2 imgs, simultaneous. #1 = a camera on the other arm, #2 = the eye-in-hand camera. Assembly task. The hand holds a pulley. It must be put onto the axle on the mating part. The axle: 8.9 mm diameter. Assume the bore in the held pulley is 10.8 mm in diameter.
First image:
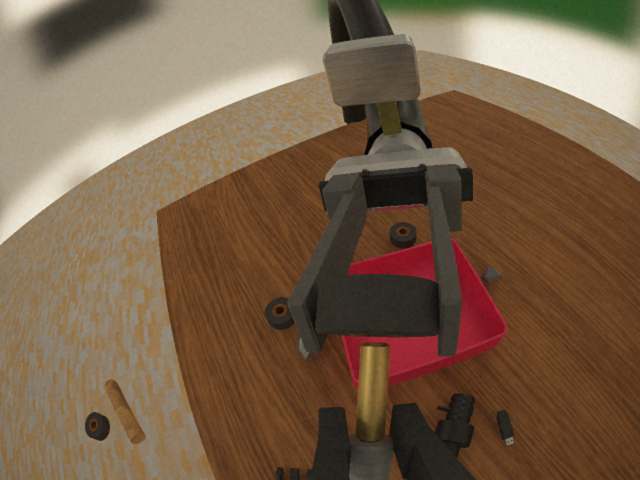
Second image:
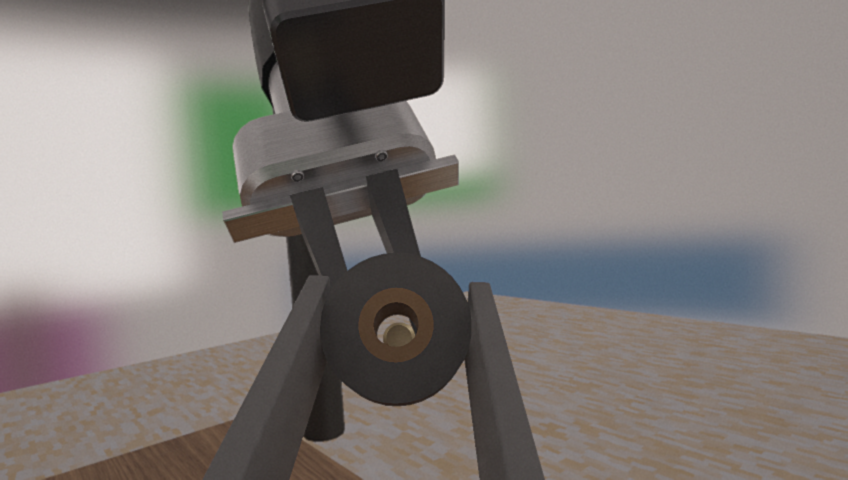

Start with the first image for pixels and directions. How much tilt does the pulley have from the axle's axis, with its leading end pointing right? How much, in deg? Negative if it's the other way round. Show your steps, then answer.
Leading end at (376, 335)
10 mm back along its center line: (377, 302)
If it were straight, that would be at (377, 302)
The difference has a component of 0.3 px right
At about 3.32 px/mm, that's 0.3 / 3.32 = 0.1 mm
Its rear end leans asin(0.1 / 10) = 1° that way, so its leading end points left
Final answer: -1
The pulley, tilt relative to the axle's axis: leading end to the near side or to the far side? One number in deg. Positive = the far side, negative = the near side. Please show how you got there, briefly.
If it were straight, the pulley would be seen about 89° from end-on
It's seen about 91° from end-on
Its rear end leans 91 - 89 = 2° to the far side, so its leading end points to the near side
Final answer: -2
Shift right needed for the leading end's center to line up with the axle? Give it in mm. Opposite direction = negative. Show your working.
Leading end at (376, 335), axle at (375, 342)
Gap along the axis ≈ 2.1 mm
Pushed straight on, it lands at (376, 342)
Its miss has a component of 1.1 px right
Scale that way ≈ 3.38 px/mm
Offset = 1.1 / 3.38 = 0.3 mm
Final answer: -0.3
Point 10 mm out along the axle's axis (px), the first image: (376, 309)
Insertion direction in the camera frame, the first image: [-0.05, 0.95, -0.29]
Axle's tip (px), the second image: (399, 337)
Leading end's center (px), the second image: (397, 335)
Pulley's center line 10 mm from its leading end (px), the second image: (396, 327)
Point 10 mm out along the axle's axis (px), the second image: (398, 328)
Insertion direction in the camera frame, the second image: [-0.02, 0.39, 0.92]
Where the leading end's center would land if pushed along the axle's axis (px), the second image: (397, 336)
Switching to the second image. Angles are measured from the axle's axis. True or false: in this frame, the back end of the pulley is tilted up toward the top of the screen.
False
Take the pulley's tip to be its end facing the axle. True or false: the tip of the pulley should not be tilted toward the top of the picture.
True
